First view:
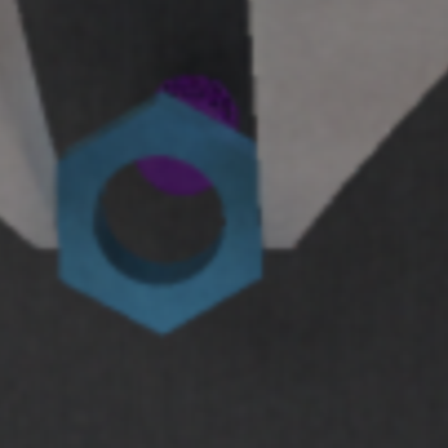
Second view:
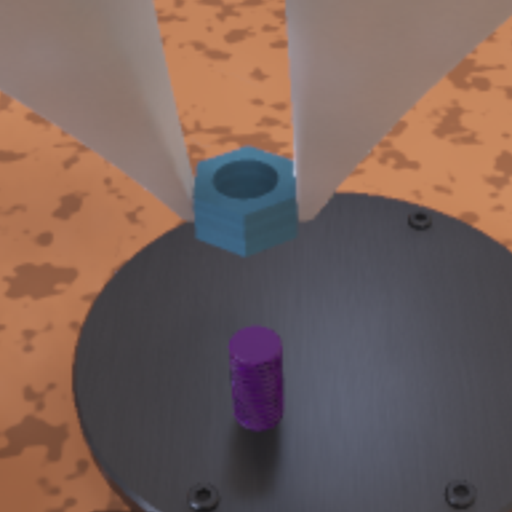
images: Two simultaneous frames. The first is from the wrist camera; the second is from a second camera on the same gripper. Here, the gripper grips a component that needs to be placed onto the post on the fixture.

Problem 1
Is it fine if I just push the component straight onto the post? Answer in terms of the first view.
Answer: Yes. It's lined up and straight, so slide it straight on.
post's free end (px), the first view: (182, 147)
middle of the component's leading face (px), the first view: (165, 201)
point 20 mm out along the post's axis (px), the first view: (170, 183)
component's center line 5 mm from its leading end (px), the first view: (161, 213)
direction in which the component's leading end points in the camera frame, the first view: [0.00, -0.23, 0.97]
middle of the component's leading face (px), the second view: (247, 221)
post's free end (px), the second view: (255, 343)
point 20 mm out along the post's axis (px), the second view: (250, 259)
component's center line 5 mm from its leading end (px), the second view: (246, 196)
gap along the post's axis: 28.2 mm
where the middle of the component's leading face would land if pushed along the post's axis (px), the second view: (254, 343)
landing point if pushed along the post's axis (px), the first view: (183, 148)
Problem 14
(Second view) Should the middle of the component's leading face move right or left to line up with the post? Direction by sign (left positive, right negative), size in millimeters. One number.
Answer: -0.1
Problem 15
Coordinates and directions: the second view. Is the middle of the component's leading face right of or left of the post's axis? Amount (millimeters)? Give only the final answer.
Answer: left, 0.1 mm
